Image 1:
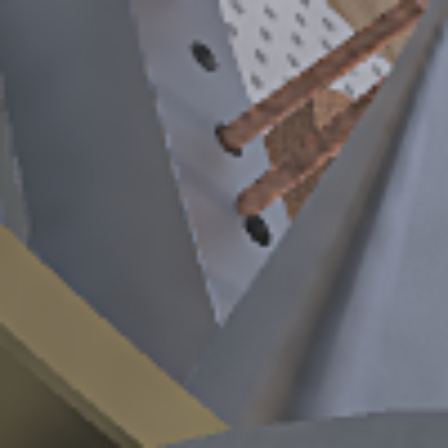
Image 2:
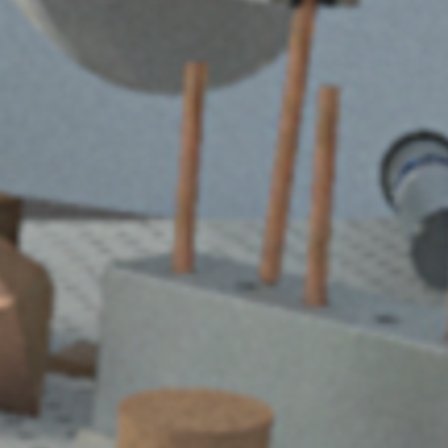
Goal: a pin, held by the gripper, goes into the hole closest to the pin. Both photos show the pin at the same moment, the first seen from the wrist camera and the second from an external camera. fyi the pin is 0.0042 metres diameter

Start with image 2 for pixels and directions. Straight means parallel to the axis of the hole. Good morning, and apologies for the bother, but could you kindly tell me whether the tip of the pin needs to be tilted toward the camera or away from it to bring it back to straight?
Toward

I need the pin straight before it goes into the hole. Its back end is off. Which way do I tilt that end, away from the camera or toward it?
Away from the camera.

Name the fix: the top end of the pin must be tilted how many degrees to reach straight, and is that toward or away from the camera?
3 degrees away from the camera

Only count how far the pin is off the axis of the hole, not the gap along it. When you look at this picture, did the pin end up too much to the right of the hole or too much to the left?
right

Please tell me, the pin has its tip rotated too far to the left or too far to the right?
Too far to the left.

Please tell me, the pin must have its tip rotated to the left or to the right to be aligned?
To the right.
